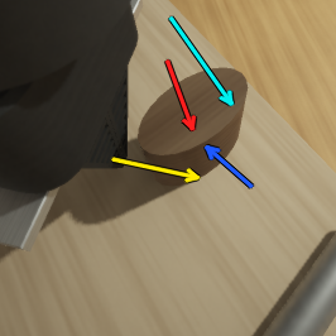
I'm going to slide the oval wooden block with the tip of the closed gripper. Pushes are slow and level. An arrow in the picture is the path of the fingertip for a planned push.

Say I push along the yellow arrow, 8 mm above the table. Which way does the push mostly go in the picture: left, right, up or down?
right

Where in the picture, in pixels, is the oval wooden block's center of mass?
[196, 129]

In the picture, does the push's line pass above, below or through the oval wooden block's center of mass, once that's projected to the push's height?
Below it

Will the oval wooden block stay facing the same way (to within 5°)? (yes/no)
no
